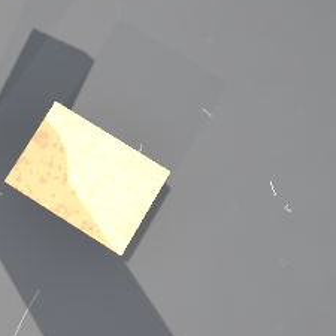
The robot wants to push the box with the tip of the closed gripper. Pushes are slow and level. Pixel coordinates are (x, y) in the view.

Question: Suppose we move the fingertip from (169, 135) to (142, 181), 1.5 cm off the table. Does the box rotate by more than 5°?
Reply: Yes.
